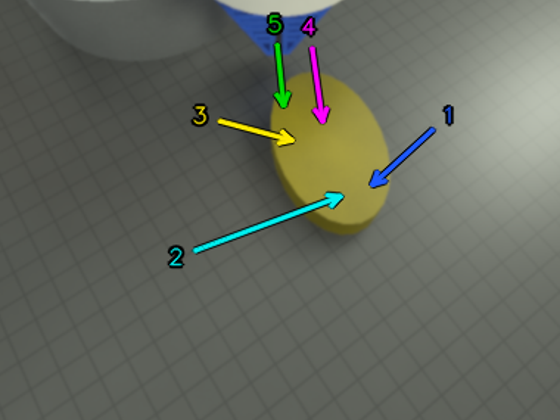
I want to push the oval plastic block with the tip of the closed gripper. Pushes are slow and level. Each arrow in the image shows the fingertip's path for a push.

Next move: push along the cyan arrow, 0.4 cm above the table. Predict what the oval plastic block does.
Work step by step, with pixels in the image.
The push goes from [195, 250] to [340, 196].
In the image, it goes mostly right.
The center of mass is at [327, 149].
The push's line passes below the center of mass.
Pushing right, below the center of mass, turns it counterclockwise.
Answer: It slides, and turns counterclockwise by about 35° (seen from above).
